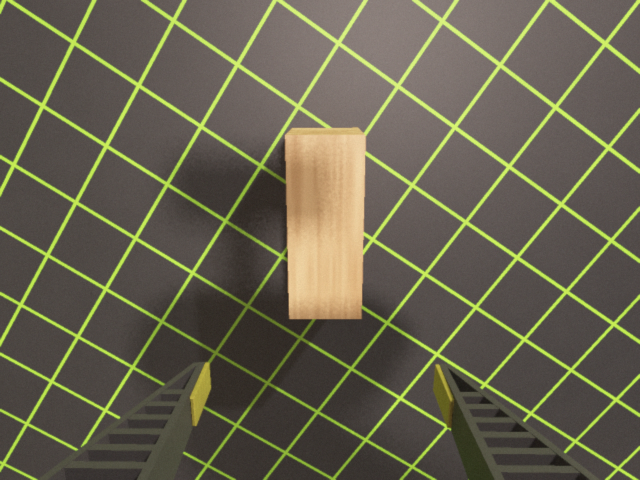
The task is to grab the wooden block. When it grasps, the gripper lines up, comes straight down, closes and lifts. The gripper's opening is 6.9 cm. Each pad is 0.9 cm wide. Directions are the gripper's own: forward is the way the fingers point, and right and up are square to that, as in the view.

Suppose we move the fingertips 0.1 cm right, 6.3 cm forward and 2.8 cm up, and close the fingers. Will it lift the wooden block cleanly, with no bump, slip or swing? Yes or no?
No
